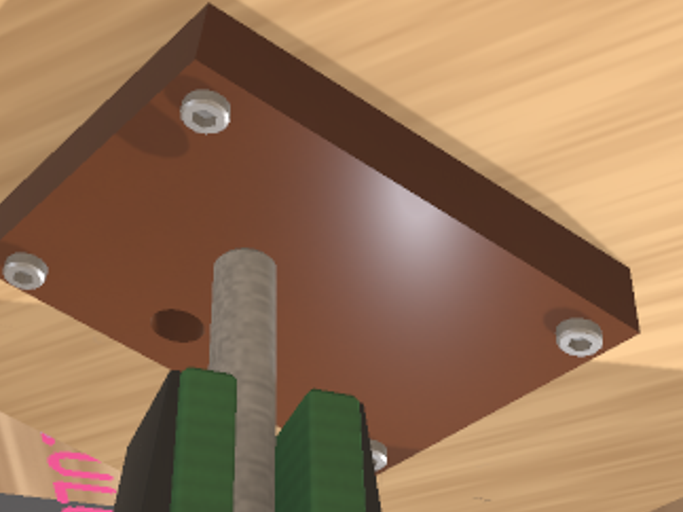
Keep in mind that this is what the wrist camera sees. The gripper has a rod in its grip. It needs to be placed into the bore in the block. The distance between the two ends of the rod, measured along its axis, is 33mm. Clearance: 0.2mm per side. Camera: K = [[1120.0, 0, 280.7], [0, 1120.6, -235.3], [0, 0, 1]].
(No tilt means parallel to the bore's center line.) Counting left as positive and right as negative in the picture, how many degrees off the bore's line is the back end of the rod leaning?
-7°
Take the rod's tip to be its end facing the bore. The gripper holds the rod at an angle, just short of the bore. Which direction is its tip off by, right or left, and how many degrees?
Left, 7 degrees
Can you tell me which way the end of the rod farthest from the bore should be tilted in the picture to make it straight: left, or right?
Left
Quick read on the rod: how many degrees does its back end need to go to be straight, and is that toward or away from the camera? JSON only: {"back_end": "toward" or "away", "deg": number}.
{"back_end": "toward", "deg": 2}
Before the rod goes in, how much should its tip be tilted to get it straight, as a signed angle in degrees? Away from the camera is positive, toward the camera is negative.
+2°
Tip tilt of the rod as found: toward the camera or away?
As found, the tip is tilted 2° toward the camera.
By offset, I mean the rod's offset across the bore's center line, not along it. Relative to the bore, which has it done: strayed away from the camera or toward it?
toward
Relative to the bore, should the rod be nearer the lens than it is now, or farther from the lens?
Farther
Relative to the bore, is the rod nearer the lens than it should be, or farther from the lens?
Nearer
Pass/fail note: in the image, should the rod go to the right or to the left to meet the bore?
To the left
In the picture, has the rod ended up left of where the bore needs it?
No
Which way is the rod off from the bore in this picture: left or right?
right
